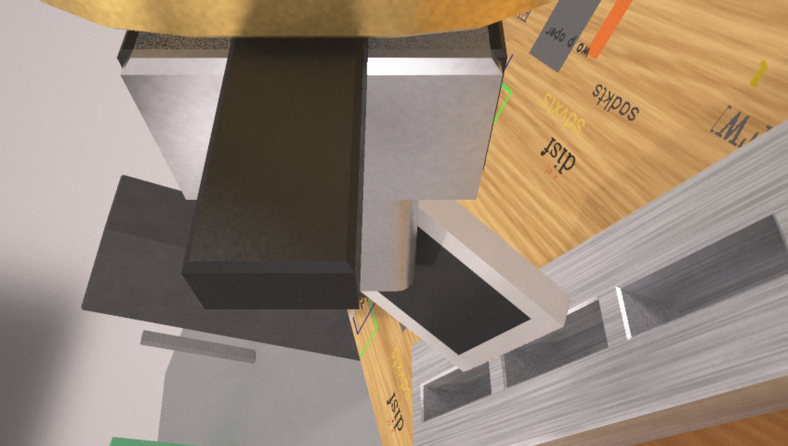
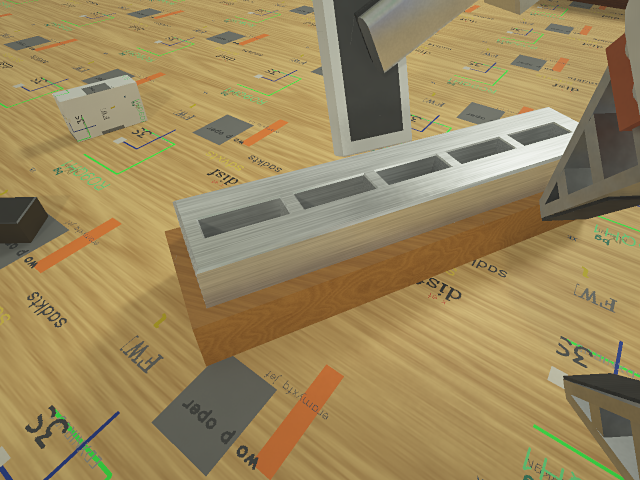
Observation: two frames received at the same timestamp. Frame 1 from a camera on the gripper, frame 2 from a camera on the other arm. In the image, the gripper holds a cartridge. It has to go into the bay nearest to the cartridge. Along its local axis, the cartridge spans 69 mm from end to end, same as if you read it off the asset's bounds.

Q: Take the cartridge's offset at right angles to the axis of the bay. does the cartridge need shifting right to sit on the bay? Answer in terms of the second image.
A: no
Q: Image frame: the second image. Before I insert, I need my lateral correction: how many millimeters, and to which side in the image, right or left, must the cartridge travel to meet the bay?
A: 14 mm, left
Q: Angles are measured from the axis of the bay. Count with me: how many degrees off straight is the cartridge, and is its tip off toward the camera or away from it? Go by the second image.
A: 23 degrees, toward the camera.
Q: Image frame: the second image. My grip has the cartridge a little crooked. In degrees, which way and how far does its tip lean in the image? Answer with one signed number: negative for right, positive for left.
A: -14°
